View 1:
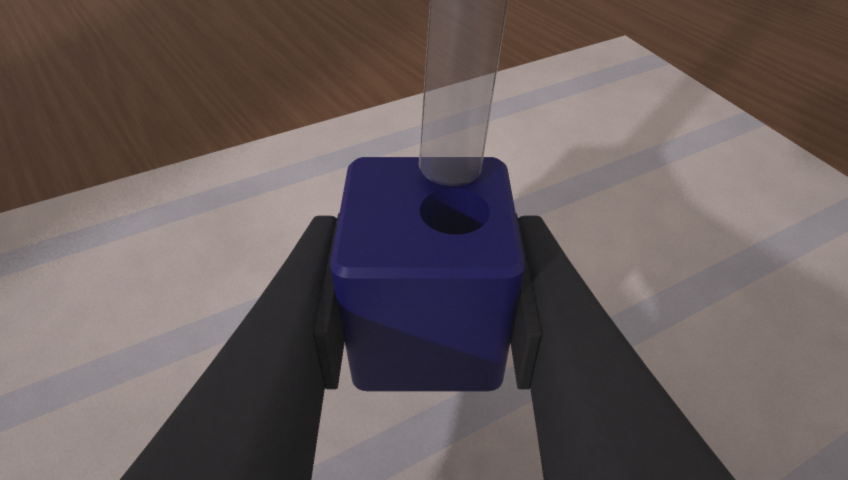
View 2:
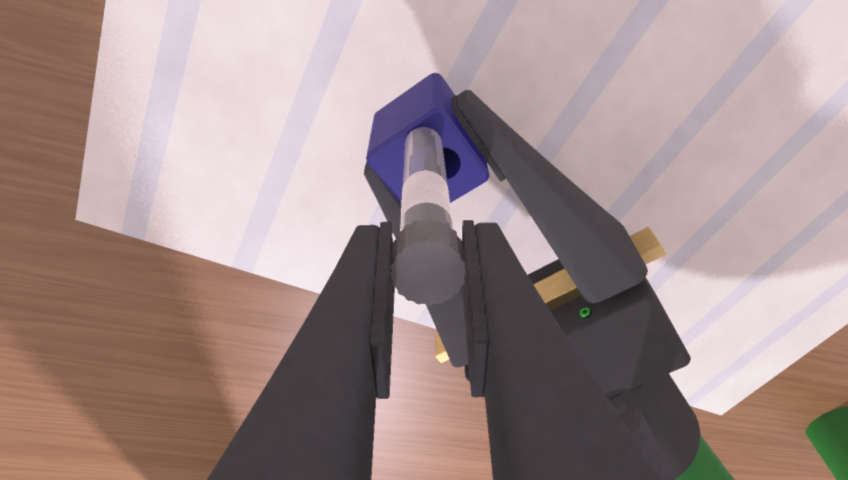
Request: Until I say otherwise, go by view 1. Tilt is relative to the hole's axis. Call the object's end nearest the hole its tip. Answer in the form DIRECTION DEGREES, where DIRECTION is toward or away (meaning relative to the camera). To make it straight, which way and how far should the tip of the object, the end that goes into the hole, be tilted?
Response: away 5.2
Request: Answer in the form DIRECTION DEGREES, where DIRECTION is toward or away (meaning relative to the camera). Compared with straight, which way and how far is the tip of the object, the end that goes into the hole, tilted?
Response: toward 5.2
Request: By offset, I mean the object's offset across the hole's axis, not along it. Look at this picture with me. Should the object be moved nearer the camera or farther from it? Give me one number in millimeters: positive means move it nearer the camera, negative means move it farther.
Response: +10.7 mm
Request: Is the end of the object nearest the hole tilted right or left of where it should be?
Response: left
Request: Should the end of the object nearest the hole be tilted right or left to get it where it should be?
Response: right
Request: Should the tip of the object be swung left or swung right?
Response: It should be swung right.
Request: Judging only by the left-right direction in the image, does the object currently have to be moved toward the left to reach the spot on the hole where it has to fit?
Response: No
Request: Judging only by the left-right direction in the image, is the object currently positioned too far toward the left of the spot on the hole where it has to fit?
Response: Yes
